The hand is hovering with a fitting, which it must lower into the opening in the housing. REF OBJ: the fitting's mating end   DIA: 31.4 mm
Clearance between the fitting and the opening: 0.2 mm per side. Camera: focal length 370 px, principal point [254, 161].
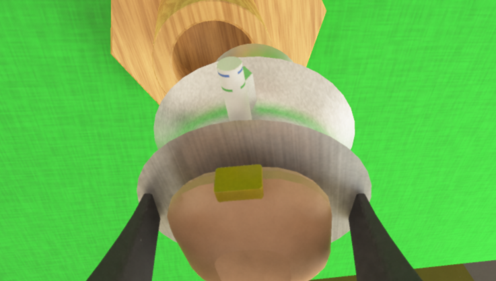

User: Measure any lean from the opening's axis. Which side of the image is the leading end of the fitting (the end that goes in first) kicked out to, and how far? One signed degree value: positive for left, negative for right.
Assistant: -10°
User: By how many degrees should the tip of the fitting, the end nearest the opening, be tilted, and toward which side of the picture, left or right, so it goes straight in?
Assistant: 10° to the left
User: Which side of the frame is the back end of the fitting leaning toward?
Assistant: Left
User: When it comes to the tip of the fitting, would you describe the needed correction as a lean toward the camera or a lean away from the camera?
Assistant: Away
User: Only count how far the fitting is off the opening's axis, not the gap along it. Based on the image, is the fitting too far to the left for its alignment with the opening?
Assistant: No
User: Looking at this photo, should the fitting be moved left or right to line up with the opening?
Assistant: It should be moved left.
